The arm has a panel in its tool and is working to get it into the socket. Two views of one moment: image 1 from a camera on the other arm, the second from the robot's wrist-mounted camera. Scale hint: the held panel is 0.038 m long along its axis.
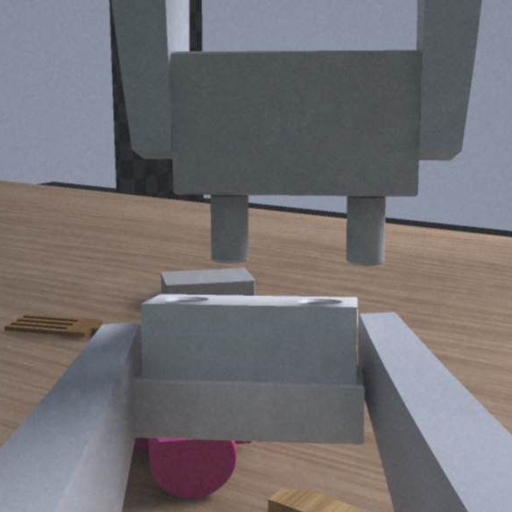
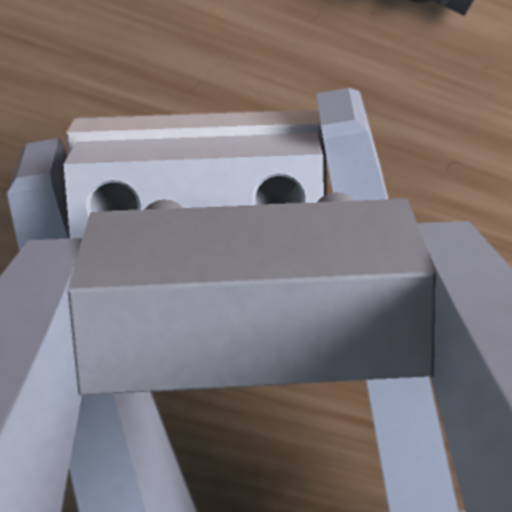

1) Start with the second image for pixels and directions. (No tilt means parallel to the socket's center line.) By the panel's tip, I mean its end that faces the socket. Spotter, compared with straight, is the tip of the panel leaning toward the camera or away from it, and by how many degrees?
Toward the camera, 4°

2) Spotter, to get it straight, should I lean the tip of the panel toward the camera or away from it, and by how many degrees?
Away from the camera, 4°

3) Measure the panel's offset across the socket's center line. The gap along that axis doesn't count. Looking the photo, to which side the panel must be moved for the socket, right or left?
Left

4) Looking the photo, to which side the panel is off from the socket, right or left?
Right

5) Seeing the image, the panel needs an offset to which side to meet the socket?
The left
